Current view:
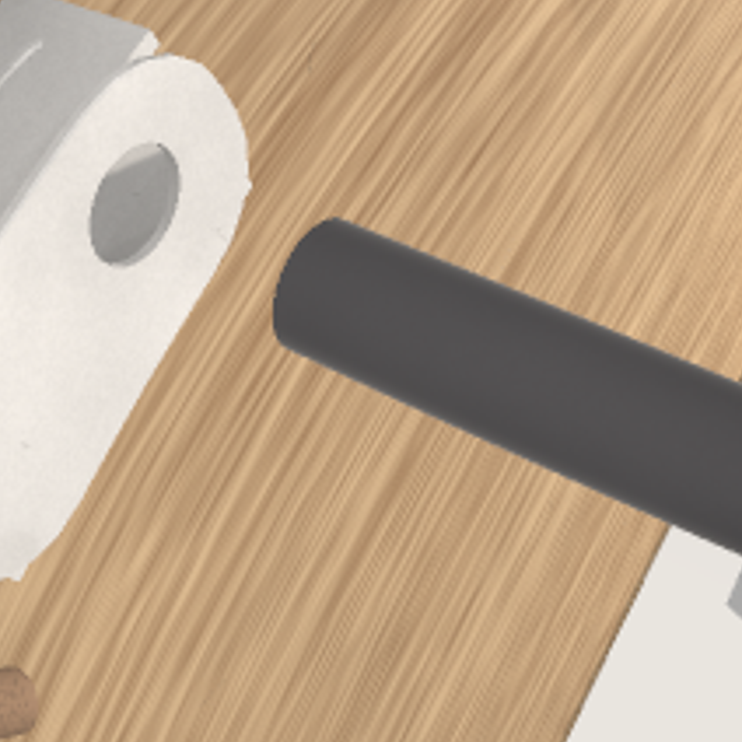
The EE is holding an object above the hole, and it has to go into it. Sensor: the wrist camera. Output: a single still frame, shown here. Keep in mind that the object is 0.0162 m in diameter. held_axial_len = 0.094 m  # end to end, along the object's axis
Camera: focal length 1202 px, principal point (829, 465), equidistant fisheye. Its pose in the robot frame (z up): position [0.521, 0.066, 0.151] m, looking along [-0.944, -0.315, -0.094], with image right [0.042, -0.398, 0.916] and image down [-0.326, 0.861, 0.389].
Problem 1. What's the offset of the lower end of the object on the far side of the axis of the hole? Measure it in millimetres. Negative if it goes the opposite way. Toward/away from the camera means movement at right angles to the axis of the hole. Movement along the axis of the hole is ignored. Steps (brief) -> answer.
Leading end at (316, 284), hole at (136, 205)
Gap along the axis ≈ 30.5 mm
Pushed straight in, it lands at (136, 204)
Its miss has a component of 0.1 px towards the camera
Scale that way ≈ 4.9 px/mm
Offset = 0.1 / 4.9 = 0.0 mm
=> 0.0

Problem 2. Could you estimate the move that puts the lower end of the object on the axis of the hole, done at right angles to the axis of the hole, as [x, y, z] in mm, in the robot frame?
[0.0, 0.1, 0.0]

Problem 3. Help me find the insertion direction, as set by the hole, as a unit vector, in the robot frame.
[0.00, 0.00, -1.00]

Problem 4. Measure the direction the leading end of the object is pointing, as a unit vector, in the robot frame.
[0.00, 0.00, -1.00]

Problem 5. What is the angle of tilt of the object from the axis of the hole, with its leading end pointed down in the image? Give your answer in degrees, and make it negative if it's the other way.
0

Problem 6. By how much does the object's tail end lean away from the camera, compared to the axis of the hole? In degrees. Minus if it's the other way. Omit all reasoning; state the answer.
0
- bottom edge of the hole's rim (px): (110, 266)
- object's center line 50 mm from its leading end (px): (706, 454)
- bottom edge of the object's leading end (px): (289, 349)
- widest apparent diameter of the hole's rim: 131 px
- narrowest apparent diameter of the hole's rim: 80 px
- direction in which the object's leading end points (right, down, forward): [-0.92, -0.39, 0.10]
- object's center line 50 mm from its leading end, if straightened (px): (706, 454)
